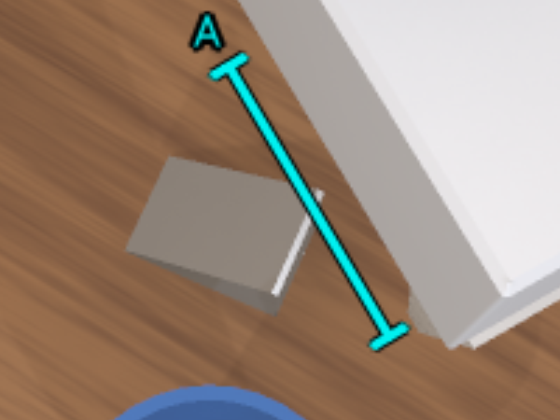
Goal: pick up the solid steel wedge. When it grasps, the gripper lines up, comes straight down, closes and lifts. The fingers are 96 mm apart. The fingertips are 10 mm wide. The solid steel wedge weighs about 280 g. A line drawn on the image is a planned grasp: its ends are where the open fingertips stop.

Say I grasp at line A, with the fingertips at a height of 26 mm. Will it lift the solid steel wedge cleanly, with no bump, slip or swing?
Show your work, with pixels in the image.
Open fingertips: [228, 66] and [389, 336]
Way in: clear.
The fingers overlap it by 10 mm from their tips.
They meet a corner or a slope.
That's too steep for friction to hold.
Answer: No.
